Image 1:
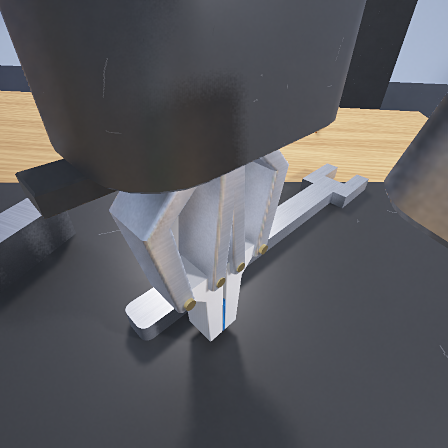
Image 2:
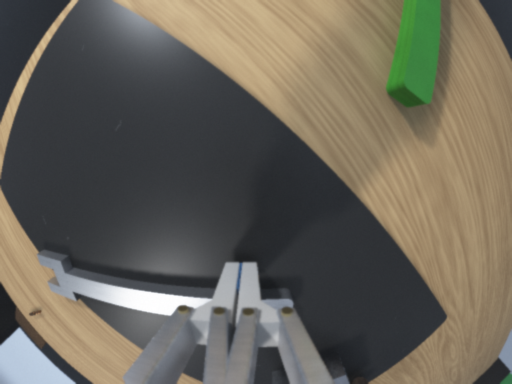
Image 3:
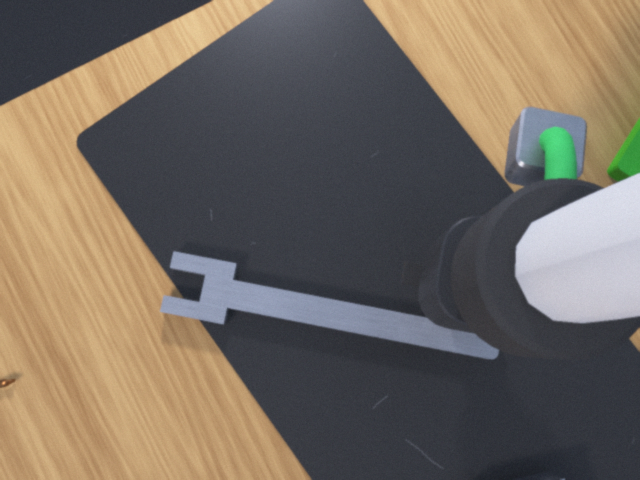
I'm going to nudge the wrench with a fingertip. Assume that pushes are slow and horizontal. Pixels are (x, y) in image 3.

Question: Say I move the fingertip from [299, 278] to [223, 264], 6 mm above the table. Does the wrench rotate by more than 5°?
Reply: No.
